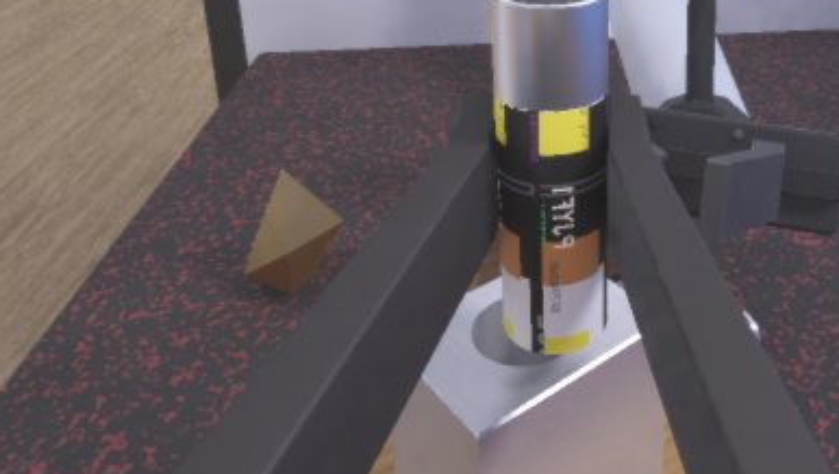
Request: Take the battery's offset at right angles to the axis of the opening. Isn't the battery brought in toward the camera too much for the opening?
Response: Yes

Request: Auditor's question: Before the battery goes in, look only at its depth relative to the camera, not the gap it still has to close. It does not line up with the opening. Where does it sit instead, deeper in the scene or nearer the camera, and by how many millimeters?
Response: Nearer the camera, 9.6 mm

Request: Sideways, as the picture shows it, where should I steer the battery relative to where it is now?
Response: Further left
